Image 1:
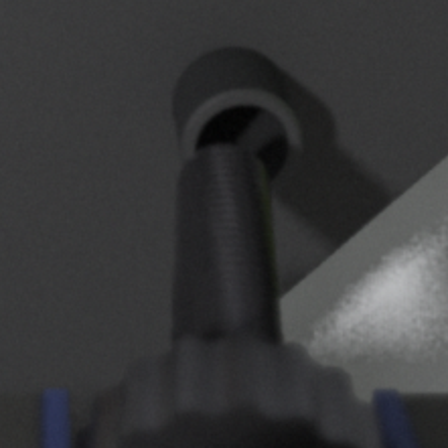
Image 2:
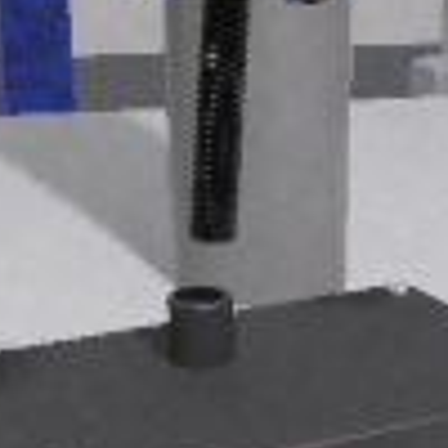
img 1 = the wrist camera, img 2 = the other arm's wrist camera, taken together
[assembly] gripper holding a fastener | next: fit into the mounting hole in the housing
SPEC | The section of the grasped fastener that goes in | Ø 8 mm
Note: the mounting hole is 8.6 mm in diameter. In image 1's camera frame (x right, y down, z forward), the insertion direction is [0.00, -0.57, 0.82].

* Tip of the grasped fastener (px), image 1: (222, 185)
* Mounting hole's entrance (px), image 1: (241, 149)
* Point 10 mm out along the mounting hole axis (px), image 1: (254, 196)
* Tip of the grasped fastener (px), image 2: (212, 237)
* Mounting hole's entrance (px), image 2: (200, 295)
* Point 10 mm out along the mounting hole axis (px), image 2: (198, 236)
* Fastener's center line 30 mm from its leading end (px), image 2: (223, 51)
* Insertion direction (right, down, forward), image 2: [-0.02, 0.91, 0.42]
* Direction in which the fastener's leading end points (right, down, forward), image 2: [-0.09, 0.89, 0.45]
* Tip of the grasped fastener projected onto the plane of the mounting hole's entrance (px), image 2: (213, 299)
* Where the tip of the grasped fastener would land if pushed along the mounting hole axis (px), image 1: (211, 136)
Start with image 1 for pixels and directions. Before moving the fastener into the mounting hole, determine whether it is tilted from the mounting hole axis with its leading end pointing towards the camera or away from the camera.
Away
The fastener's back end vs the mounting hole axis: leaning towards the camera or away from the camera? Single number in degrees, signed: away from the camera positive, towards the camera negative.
-3
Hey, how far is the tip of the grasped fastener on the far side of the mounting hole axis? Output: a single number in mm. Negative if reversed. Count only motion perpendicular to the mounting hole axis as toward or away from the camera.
-2.0
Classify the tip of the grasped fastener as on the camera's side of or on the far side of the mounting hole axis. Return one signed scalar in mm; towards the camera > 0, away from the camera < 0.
2.0
